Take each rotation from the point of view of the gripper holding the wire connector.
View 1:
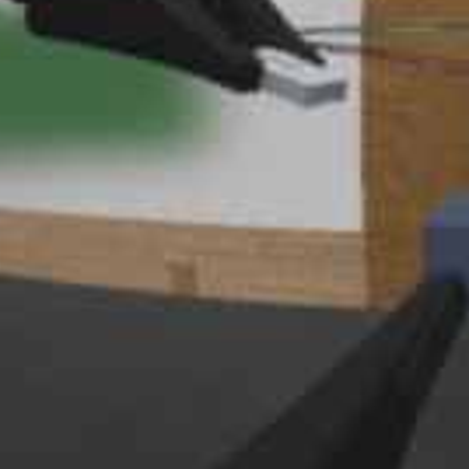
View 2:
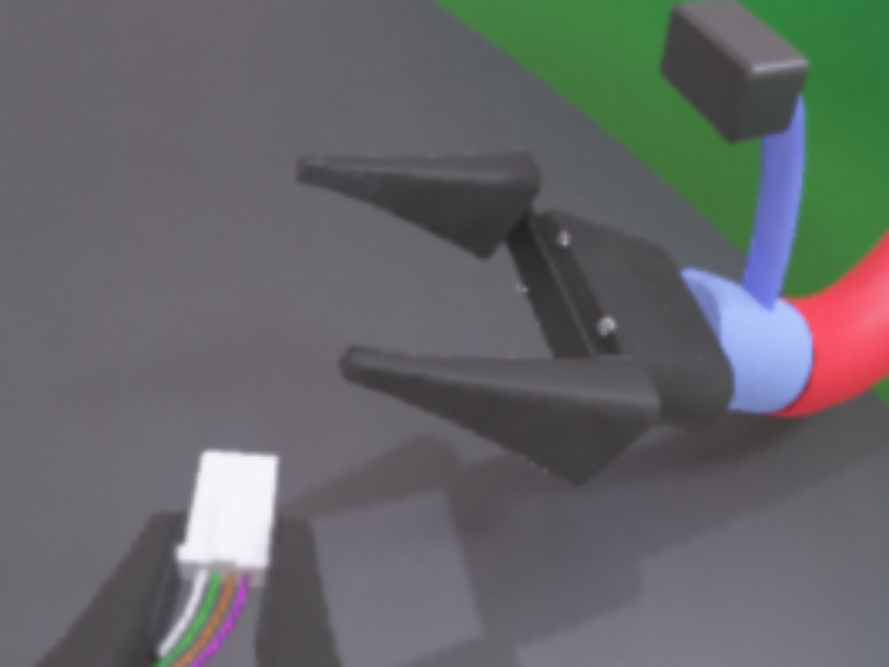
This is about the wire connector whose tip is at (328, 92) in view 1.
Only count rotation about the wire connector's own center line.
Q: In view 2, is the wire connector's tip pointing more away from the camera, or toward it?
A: away
